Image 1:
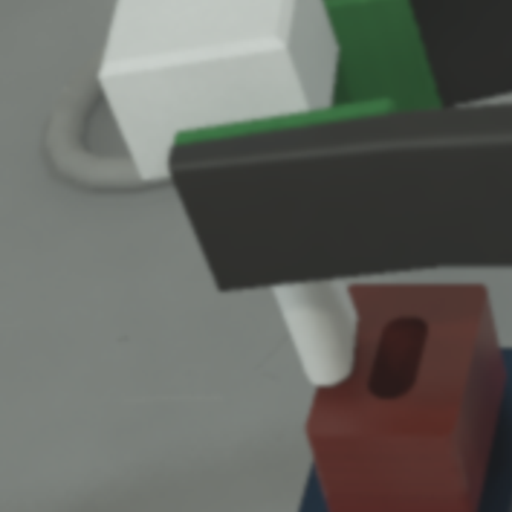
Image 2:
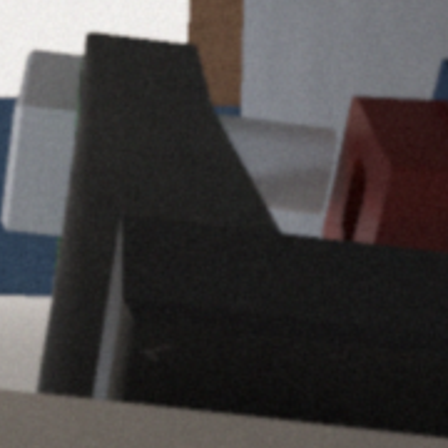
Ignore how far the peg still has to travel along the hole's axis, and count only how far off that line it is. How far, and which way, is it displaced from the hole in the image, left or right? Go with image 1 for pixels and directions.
7.3 mm left
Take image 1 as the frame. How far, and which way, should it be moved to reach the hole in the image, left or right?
7.3 mm right
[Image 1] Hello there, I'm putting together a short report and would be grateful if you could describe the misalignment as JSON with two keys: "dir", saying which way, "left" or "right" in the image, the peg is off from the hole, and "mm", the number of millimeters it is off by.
{"dir": "left", "mm": 7.3}
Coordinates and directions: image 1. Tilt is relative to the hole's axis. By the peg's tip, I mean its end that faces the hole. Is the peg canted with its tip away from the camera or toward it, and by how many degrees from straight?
Tip toward the camera, 3.5°
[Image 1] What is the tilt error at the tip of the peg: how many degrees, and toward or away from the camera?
3.5° toward the camera
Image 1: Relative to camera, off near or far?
Far
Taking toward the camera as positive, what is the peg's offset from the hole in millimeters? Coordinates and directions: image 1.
-2.5 mm
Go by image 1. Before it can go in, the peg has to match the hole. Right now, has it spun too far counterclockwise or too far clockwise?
counterclockwise
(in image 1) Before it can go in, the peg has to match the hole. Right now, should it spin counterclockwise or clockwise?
clockwise
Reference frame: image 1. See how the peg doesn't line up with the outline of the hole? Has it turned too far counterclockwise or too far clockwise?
counterclockwise
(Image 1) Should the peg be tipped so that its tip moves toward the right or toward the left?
Its tip should move toward the left.
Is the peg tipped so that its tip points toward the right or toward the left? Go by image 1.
Its tip points toward the right.
